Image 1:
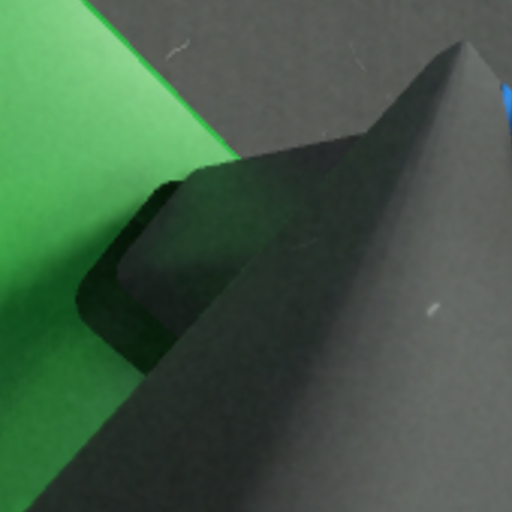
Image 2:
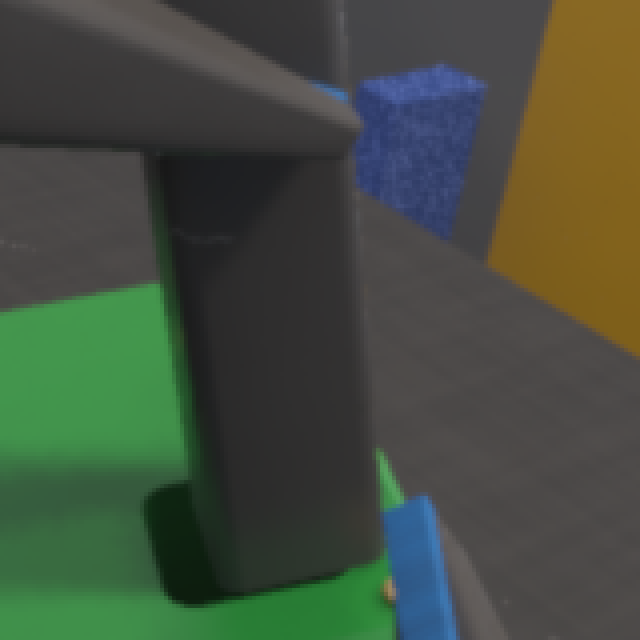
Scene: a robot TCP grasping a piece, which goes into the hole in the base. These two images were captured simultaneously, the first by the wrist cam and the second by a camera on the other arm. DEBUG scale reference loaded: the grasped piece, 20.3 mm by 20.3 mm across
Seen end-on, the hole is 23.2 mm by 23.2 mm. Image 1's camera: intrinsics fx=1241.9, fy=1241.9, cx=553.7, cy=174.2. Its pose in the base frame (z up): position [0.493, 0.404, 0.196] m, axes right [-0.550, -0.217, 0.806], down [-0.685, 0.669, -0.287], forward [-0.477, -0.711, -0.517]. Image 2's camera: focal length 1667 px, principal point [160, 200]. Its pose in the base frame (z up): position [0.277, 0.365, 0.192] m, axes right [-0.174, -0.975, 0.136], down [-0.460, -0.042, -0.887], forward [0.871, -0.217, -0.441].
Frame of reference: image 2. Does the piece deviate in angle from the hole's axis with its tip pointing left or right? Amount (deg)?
right, 1°

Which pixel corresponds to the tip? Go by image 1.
[210, 266]

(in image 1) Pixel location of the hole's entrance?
[183, 291]

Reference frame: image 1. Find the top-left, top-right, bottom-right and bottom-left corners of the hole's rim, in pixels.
[173, 166], [289, 280], [194, 418], [61, 304]

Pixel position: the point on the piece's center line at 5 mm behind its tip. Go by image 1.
[231, 263]

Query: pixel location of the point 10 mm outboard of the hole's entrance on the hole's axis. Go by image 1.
[225, 287]

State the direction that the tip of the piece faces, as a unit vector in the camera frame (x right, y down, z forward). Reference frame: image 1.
[-0.72, 0.11, 0.69]

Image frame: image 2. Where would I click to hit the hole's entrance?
[245, 530]

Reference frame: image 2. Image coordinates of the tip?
[286, 523]

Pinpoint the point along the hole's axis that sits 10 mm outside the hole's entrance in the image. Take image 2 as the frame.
[237, 464]

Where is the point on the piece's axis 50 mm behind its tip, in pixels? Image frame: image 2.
[244, 159]

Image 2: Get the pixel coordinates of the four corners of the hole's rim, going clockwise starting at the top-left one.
[135, 490], [313, 454], [364, 573], [168, 614]

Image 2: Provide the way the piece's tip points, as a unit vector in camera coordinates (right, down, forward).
[0.13, 0.87, 0.48]

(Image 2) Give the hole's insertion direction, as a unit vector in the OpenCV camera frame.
[0.11, 0.87, 0.48]

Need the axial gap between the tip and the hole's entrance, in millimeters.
0.3 mm

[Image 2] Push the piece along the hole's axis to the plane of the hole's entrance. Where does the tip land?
[286, 525]

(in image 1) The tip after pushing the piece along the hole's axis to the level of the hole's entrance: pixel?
[209, 266]

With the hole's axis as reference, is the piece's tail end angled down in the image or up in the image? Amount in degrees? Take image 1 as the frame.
0°

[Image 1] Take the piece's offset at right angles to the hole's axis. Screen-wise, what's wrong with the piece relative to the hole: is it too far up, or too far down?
It's too far up on the screen.

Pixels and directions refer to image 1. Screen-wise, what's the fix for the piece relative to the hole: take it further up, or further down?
Take it further down on the screen.
